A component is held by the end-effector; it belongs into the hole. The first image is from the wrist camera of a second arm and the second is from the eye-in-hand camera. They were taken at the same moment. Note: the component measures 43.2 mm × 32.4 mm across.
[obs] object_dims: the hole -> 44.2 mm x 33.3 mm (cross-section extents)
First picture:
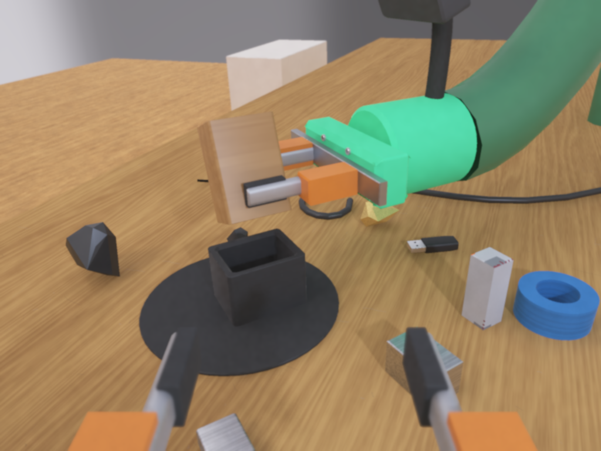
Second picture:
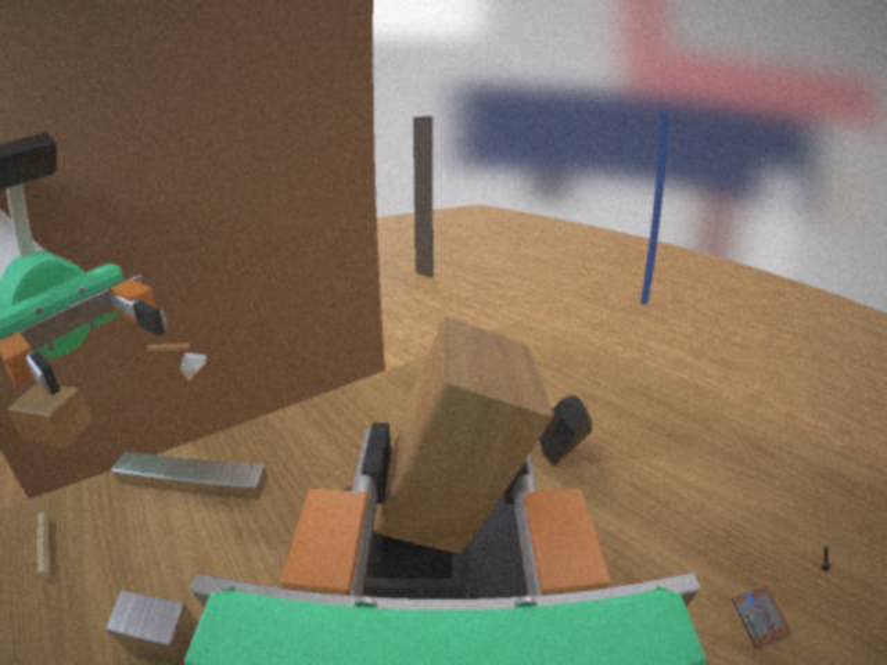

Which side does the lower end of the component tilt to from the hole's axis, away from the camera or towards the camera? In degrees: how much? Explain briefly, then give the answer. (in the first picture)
If it were straight, the component would be seen about 63° from end-on
It's seen about 84° from end-on
Its top leans 84 - 63 = 21° away from the camera, so its lower end points towards the camera
So: 21° towards
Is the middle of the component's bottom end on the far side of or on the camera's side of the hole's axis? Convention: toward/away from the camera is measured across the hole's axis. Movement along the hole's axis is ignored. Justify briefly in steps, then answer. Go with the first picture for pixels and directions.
The first picture: lower end at (254, 216), hole at (255, 250)
The second picture: lower end at (421, 499), hole at (412, 533)
Let g be the gap along the axis, d the offset away from the first picture's camera, and s the offset to the right in the first picture
s ≈ 1.0 mm
In the first picture it looks 22.8 mm out along the axis: 0.86 g + 0.51 d = 22.8
In the second picture it looks 4.2 mm across the axis (right is positive): 0.91 d - 0.42 s = 4.2
Solving: g = 23.5 mm, d = 5.1 mm
So: Far side
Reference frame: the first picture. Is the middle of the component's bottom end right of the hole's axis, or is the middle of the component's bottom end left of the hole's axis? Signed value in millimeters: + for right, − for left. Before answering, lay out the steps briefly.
Lower end at (254, 216), hole at (255, 250)
Gap along the axis ≈ 23.4 mm
Pushed straight in, it lands at (256, 246)
Its miss has a component of 1.5 px right
Scale that way ≈ 1.48 px/mm
Offset = 1.5 / 1.48 = 1.0 mm
So: 1.0
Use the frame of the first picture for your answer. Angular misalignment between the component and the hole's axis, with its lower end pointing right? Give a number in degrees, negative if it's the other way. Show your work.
Lower end at (254, 216)
50 mm back along its center line: (238, 140)
If it were straight, that would be at (247, 143)
The difference has a component of 9.1 px left
At about 1.6 px/mm, that's 9.1 / 1.6 = 5.7 mm
Its top leans asin(5.7 / 50) = 7° that way, so its lower end points right
So: 7
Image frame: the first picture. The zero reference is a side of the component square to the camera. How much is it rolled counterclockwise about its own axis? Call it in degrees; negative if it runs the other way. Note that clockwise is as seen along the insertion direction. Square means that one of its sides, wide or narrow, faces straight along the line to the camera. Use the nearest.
17
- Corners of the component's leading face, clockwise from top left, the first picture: (216, 222), (275, 208), (293, 209), (229, 225)
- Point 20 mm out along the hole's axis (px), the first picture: (253, 224)
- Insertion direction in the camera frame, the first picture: [0.03, 0.88, 0.47]
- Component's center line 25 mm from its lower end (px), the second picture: (446, 453)
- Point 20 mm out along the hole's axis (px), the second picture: (410, 500)
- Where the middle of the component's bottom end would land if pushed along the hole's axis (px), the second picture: (423, 538)
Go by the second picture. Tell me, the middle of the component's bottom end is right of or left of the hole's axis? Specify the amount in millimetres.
4.2 mm right
